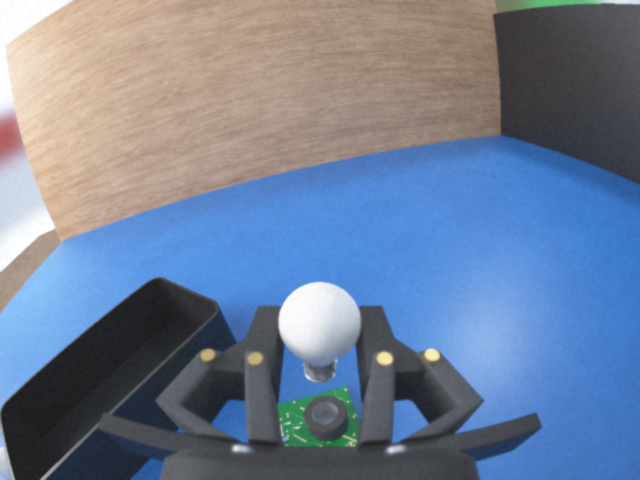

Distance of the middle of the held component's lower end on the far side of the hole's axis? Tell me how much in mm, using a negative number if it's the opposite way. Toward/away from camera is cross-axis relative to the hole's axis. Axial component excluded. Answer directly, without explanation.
-3
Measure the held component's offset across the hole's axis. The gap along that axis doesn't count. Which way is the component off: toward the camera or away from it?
Toward the camera, 3 mm.
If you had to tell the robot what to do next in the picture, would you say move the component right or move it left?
I'd say move it left.
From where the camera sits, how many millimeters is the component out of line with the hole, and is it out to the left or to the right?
4 mm, to the right
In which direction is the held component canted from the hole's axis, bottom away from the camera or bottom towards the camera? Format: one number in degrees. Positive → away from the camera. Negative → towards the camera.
5
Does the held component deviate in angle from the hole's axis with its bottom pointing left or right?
left
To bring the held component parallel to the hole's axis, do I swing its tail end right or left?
left
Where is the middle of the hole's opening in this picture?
(324, 413)
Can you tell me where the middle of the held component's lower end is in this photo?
(320, 370)
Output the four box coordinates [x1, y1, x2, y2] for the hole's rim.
[311, 402, 337, 424]
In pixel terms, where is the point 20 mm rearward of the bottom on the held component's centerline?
(320, 342)
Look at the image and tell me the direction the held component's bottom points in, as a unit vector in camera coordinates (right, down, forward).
[0.00, 0.85, 0.53]
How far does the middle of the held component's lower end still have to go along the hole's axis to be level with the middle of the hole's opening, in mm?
45 mm
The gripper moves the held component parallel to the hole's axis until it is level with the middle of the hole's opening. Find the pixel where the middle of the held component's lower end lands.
(333, 415)
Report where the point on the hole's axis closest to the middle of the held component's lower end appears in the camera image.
(309, 367)
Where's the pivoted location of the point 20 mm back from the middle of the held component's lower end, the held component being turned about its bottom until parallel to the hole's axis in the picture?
(311, 341)
